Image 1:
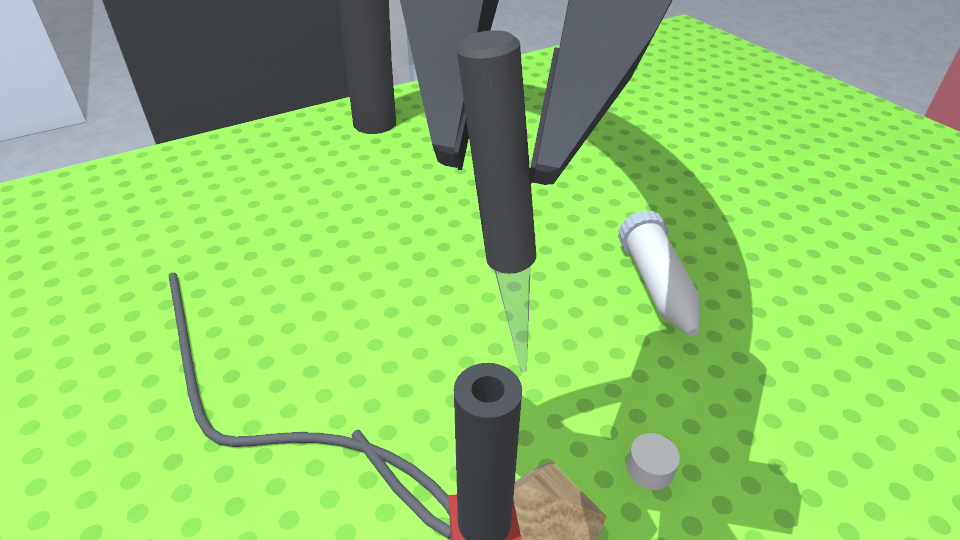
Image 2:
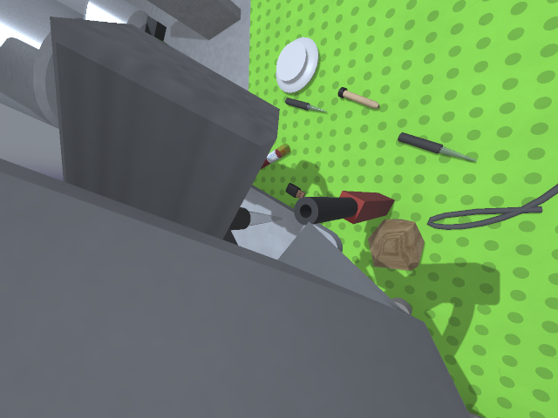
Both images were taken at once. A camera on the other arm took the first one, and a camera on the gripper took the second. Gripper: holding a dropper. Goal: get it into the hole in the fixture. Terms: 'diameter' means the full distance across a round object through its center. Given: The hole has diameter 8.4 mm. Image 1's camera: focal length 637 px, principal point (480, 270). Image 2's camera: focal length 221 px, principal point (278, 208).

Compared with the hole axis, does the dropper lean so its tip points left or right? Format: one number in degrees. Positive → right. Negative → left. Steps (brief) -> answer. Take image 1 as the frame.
Tip at (523, 370)
50 mm back along its center line: (503, 187)
If it were straight, that would be at (538, 191)
The difference has a component of 34.6 px left
At about 5.5 px/mm, that's 34.6 / 5.5 = 6.3 mm
Its back end leans asin(6.3 / 50) = 7° that way, so its tip points right
So: 7
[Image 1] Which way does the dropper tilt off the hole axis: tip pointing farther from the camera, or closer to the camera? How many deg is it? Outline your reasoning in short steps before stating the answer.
If it were straight, the dropper would be seen about 40° from end-on
It's seen about 42° from end-on
Its back end leans 42 - 40 = 2° farther from the camera, so its tip points closer to the camera
So: closer, 2°
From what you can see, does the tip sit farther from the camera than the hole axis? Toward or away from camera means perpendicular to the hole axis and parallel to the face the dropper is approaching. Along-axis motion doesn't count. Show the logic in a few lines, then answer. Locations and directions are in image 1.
Image 1: tip at (523, 370), hole at (487, 389)
Image 2: tip at (281, 218), hole at (305, 211)
Let g be the gap along the axis, d the offset away from image 1's camera, and s the offset to the right in image 1
s ≈ 8.4 mm
In image 1 it looks 4.6 mm out along the axis: 0.62 g + 0.79 d - 0.03 s = 4.6
In image 2 it looks 14.5 mm out along the axis: 0.53 g - 0.6 d + 0.6 s = 14.5
Solving: g = 13.1 mm, d = -4.2 mm
So: no
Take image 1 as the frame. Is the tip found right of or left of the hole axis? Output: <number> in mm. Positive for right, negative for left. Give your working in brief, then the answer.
Tip at (523, 370), hole at (487, 389)
Gap along the axis ≈ 13.2 mm
Pushed straight in, it lands at (520, 404)
Its miss has a component of 33.6 px right
Scale that way ≈ 4.02 px/mm
Offset = 33.6 / 4.02 = 8.4 mm
So: 8.4
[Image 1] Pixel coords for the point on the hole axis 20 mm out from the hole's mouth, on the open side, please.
(489, 334)
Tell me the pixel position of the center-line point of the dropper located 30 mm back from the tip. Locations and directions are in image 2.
(247, 218)
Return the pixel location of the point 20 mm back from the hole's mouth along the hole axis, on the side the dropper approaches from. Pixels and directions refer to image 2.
(286, 213)
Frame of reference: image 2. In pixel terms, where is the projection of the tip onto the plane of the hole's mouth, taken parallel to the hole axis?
(294, 217)
